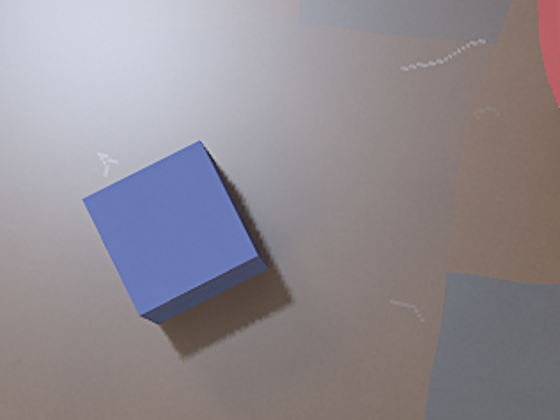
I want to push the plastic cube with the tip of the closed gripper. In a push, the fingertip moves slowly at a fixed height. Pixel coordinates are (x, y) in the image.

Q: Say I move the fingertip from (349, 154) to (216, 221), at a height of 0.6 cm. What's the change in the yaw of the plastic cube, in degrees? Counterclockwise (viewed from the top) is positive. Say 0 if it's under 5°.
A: 0
